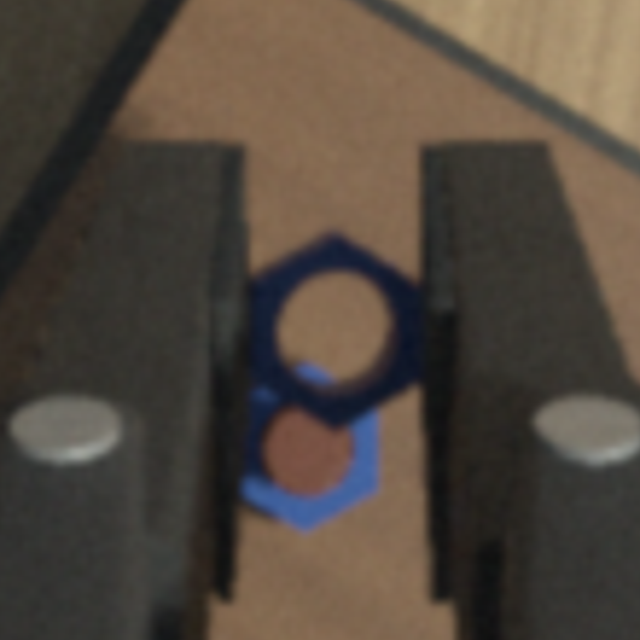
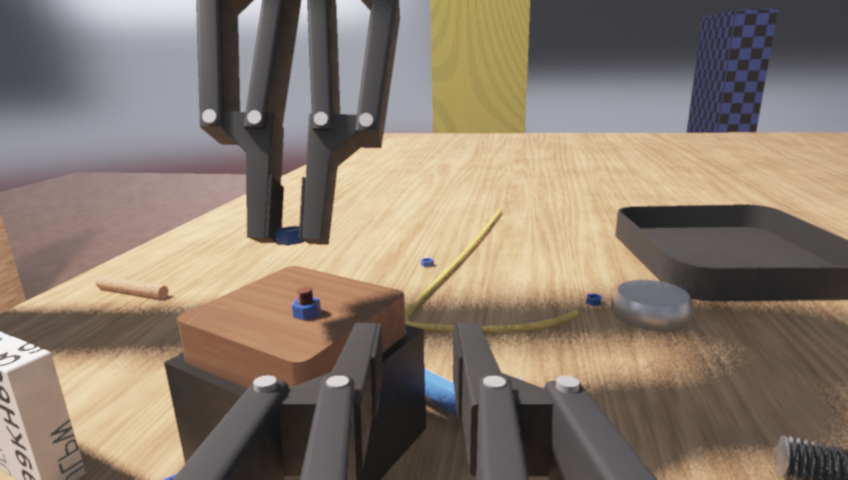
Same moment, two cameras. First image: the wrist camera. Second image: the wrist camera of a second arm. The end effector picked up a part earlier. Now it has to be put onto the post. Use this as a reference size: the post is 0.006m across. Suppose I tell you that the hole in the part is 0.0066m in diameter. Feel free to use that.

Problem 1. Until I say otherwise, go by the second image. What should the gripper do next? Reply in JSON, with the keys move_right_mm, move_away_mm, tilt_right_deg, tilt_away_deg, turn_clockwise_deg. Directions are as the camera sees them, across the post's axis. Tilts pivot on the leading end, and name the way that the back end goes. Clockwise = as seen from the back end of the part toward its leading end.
{"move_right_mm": 2.5, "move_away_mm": 7.8, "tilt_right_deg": 1, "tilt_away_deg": -7, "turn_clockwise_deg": 0}
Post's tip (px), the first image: (309, 451)
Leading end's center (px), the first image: (329, 323)
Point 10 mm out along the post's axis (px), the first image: (314, 458)
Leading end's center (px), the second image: (292, 242)
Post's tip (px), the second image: (304, 289)
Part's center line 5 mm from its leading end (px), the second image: (290, 228)
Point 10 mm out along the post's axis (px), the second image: (301, 264)
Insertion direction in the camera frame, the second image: [0.03, 0.95, 0.32]
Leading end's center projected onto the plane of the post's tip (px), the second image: (298, 298)
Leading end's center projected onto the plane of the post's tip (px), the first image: (316, 323)
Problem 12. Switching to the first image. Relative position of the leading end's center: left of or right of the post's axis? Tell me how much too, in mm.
0.5 mm right
